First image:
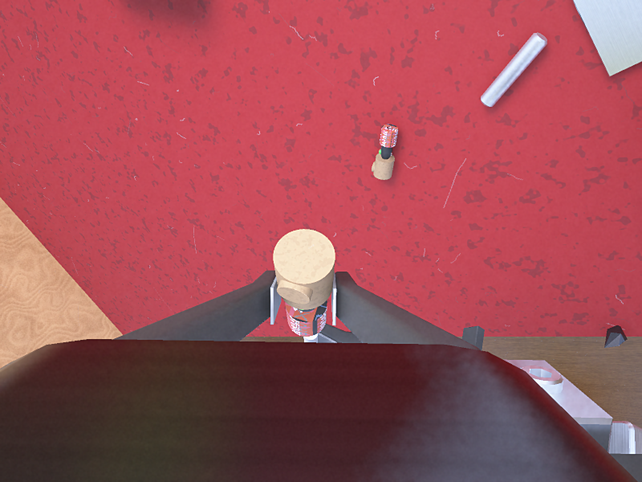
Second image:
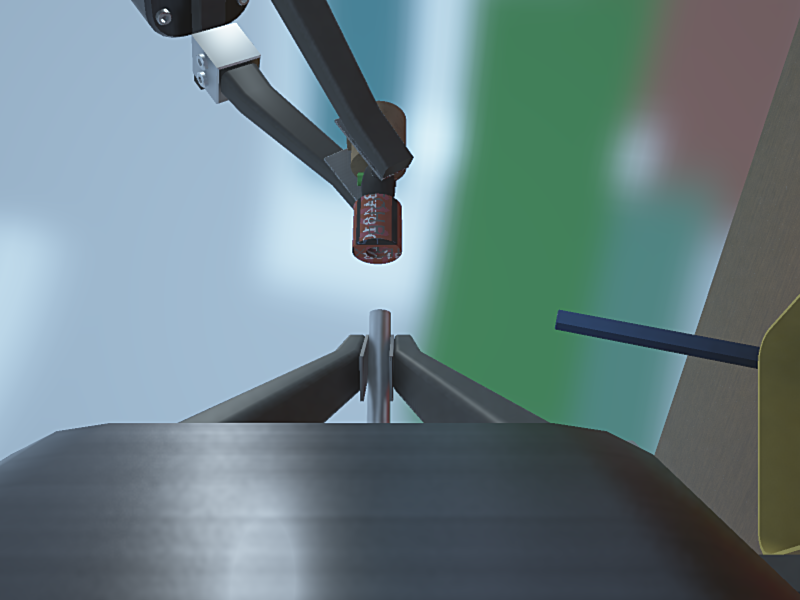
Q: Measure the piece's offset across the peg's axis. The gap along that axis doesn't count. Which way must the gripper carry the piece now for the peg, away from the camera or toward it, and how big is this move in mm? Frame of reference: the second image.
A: Toward the camera, 0.9 mm.

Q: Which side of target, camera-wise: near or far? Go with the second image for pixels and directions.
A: Far.

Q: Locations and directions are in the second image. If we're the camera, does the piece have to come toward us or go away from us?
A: toward us

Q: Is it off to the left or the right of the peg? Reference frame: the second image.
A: left

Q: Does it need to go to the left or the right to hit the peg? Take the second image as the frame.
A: right

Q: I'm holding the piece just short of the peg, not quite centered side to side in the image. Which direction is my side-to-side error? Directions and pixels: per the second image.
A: Leftward.
